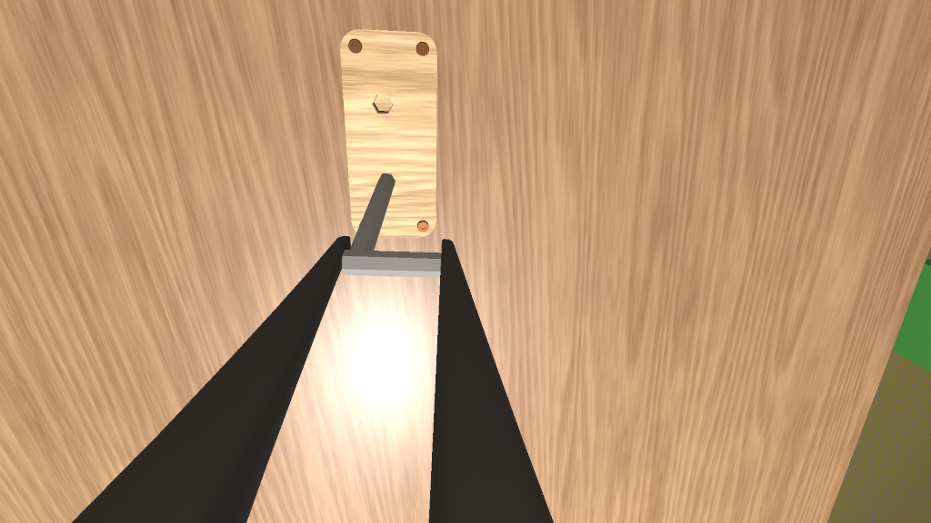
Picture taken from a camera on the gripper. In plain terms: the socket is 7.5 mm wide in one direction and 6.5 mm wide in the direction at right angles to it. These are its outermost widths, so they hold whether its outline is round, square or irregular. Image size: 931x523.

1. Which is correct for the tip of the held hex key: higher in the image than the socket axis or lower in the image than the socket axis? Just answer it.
Lower
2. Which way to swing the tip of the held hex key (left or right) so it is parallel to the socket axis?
Left
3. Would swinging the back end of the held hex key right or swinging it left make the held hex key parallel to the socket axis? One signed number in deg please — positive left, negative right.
-5
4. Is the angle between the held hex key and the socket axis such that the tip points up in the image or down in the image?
Up
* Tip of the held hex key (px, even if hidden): (387, 180)
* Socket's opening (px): (382, 103)
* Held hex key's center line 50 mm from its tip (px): (366, 237)
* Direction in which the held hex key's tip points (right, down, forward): [-0.02, -0.50, 0.87]
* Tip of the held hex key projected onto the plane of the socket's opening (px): (387, 178)
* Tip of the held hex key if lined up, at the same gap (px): (382, 104)
